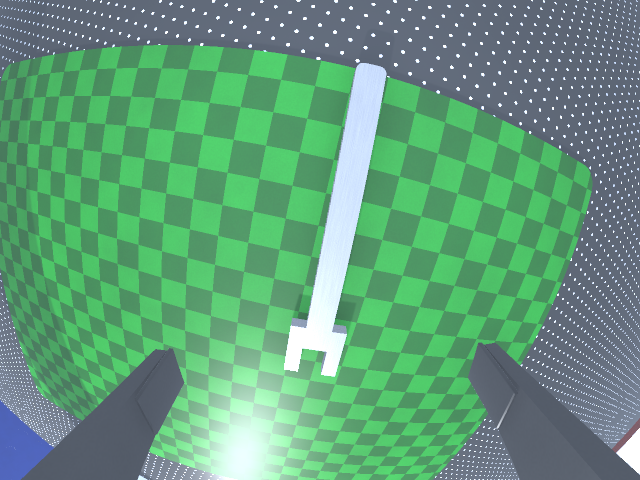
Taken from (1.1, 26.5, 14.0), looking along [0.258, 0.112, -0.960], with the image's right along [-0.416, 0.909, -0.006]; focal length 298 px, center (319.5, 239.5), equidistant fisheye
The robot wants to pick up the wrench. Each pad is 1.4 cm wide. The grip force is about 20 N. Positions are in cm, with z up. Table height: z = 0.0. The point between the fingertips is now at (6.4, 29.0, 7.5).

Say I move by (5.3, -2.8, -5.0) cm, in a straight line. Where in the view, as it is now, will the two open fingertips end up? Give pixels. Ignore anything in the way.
(153, 349) and (317, 359)

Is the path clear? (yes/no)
yes
